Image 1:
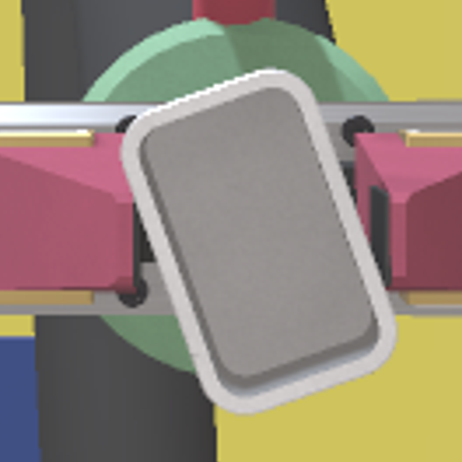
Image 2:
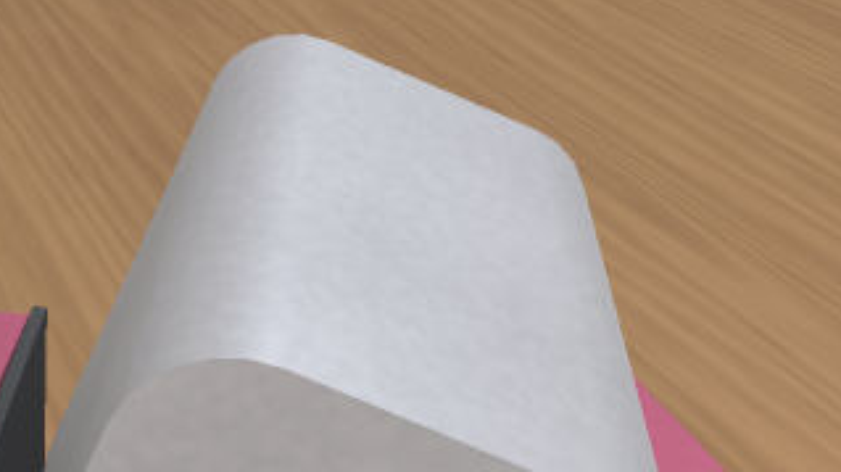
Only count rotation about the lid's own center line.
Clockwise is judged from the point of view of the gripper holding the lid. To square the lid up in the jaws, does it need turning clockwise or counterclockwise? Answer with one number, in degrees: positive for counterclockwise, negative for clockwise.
+19.7

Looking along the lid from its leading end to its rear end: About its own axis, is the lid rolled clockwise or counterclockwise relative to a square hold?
counterclockwise

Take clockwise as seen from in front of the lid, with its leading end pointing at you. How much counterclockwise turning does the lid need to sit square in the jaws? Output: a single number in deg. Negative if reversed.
-19.7

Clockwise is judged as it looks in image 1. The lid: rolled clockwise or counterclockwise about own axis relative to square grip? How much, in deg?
counterclockwise, 19.7°
